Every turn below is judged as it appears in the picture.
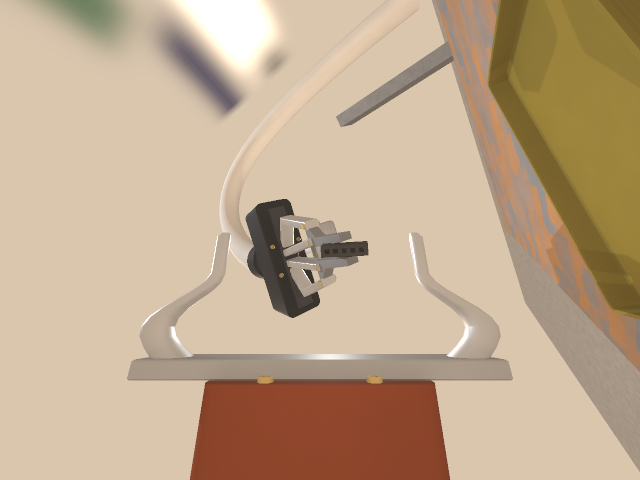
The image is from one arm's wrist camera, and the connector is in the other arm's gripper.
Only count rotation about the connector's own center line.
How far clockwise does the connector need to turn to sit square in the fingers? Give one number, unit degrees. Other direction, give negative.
-13

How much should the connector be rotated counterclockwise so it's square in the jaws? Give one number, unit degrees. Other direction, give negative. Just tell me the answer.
13
